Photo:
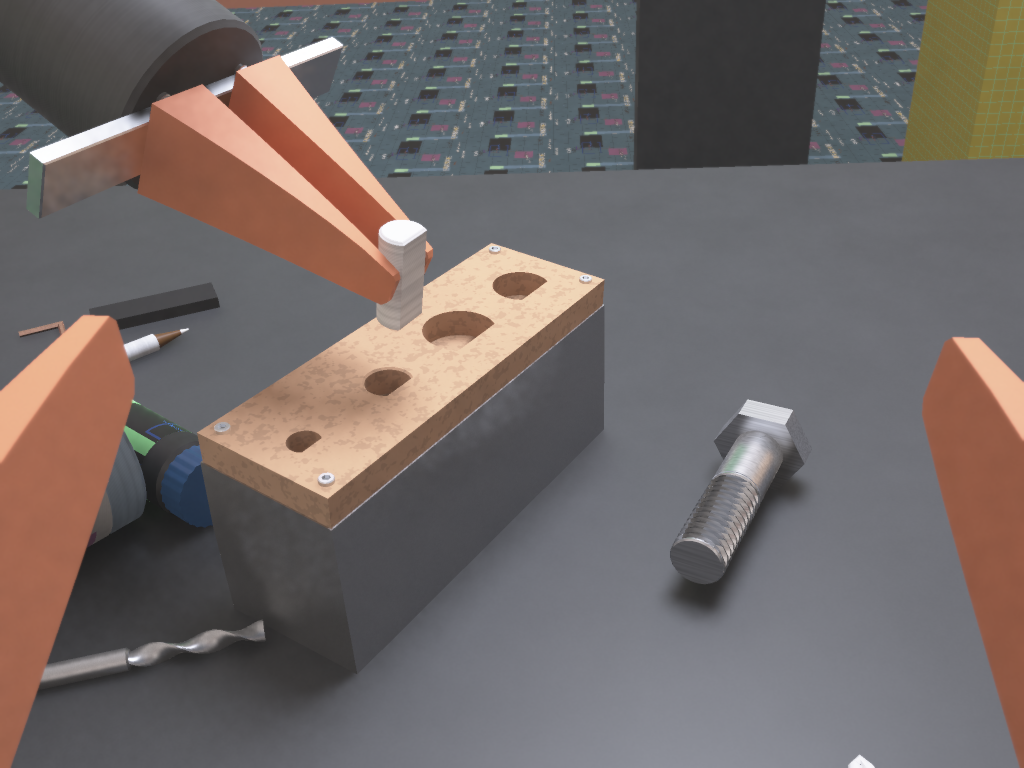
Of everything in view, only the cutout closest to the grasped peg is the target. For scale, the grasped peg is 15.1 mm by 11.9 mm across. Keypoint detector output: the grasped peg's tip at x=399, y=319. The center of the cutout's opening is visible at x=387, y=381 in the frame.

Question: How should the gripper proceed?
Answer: Swing the grasped peg's tail end 5° left and 4° farther from the camera, pivoting on its tip. Turn it 4° clockwise, as seen from its tail end. Move the grasped peg 5 mm left. Then push it straight in.
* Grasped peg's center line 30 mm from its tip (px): x=403, y=238
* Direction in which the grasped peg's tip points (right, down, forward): [-0.10, 0.78, 0.61]
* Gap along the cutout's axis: 24 mm
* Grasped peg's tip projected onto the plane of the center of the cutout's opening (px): x=403, y=380
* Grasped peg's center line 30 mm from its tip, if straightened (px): x=395, y=234
